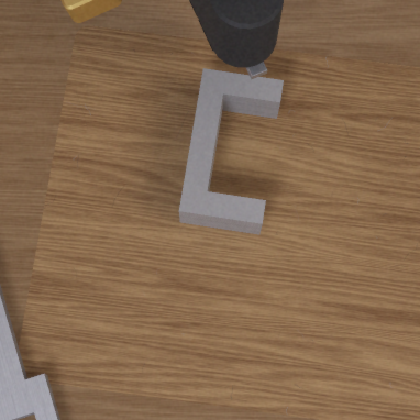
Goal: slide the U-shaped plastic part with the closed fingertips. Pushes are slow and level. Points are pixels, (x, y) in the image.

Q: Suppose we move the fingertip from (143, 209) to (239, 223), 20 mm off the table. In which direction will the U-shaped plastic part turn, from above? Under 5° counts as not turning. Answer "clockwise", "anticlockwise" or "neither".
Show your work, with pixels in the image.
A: In the image, it goes mostly right.
The center of mass is at (220, 150).
The push's line passes below the center of mass.
Pushing right, below the center of mass, turns it counterclockwise.
Answer: anticlockwise
